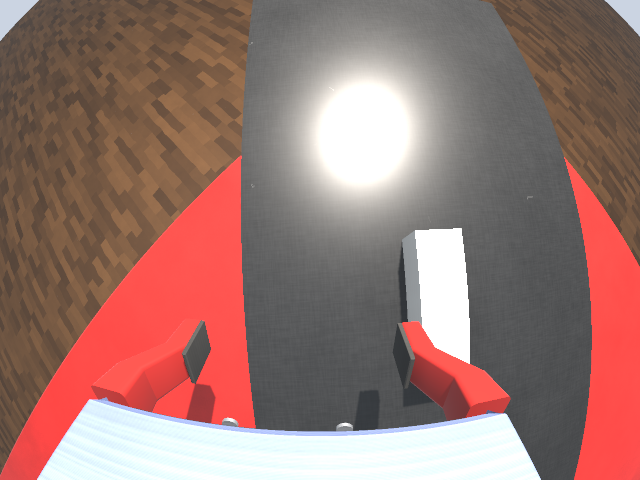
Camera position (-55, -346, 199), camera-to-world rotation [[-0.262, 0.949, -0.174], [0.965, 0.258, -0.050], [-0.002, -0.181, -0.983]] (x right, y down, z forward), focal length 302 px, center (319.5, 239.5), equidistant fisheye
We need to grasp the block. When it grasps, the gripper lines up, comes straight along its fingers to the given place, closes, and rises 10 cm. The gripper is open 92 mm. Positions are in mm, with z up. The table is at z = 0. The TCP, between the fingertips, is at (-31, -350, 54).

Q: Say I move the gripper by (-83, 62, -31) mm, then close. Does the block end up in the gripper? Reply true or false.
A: true

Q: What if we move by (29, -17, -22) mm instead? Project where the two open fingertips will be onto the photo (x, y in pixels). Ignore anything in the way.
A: (184, 365) and (342, 374)

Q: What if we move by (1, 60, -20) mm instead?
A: (323, 363) and (477, 353)
